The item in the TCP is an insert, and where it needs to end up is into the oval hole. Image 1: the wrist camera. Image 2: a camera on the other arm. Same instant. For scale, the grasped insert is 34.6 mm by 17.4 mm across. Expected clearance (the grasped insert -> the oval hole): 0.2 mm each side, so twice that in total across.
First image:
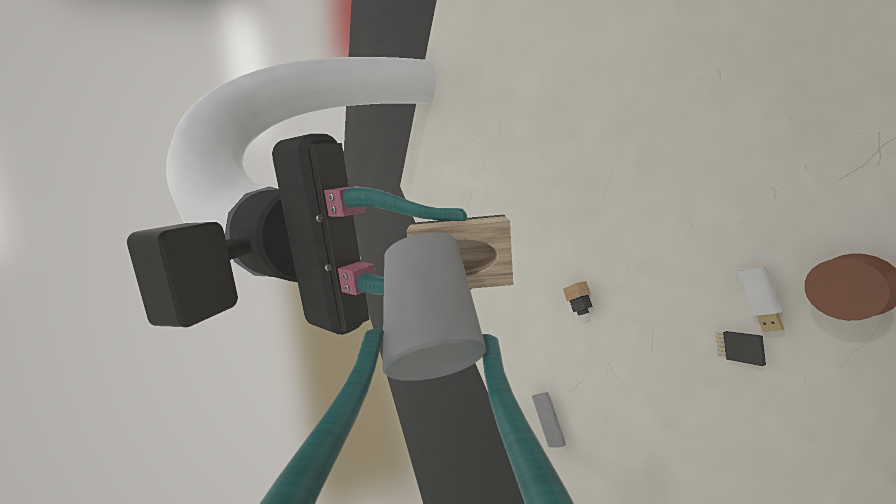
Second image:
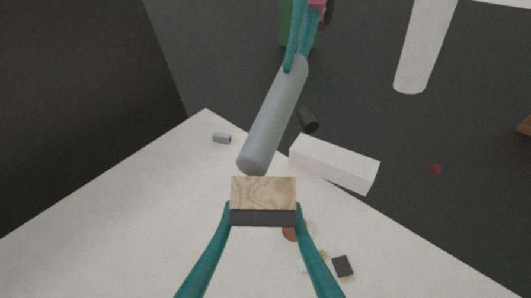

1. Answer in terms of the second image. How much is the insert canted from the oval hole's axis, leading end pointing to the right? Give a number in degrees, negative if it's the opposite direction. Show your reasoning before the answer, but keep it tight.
Leading end at x=250, y=169
50 mm back along its center line: x=283, y=95
If it were straight, that would be at x=253, y=84
The difference has a component of 30.7 px to the right
At about 1.7 px/mm, that's 30.7 / 1.7 = 18.1 mm
Its tail end leans asin(18.1 / 50) = 21° that way, so its leading end points to the left
Final answer: -21

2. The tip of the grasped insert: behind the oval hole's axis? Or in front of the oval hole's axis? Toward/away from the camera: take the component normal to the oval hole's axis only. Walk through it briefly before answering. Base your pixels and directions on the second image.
The second image: leading end at x=250, y=169, oval hole at x=263, y=182
The first image: leading end at x=420, y=248, oval hole at x=460, y=258
Let g be the gap along the axis, d the offset away from the second image's camera, and s the offset to the right in the second image
s ≈ -7.8 mm
In the second image it looks 6.6 mm out along the axis: 0.99 g - 0.12 d = 6.6
In the first image it looks -18.4 mm across the axis (right is positive): 1.0 d + 0.05 s = -18.4
Solving: g = 4.5 mm, d = -18.0 mm
Final answer: in front

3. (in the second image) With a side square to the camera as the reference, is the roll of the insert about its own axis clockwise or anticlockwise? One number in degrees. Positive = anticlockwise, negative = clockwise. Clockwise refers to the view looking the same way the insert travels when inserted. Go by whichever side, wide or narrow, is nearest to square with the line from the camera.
-2

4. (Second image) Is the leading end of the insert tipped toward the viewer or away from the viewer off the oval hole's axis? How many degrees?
toward, 6°

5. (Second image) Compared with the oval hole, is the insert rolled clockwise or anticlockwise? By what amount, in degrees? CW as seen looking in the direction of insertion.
anticlockwise, 7°

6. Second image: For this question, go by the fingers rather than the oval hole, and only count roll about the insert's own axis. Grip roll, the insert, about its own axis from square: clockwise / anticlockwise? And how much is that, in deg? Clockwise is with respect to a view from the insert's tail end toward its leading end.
anticlockwise, 15°
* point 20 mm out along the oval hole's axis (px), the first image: x=461, y=269
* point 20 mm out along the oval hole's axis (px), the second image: x=264, y=150
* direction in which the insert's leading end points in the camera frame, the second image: [-0.37, 0.87, -0.33]
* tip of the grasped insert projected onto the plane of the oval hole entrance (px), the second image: x=249, y=177
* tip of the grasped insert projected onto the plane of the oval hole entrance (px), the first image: x=421, y=246

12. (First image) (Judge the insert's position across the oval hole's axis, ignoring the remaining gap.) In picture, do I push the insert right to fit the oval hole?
Yes

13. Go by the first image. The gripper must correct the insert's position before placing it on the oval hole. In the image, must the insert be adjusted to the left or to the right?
To the right
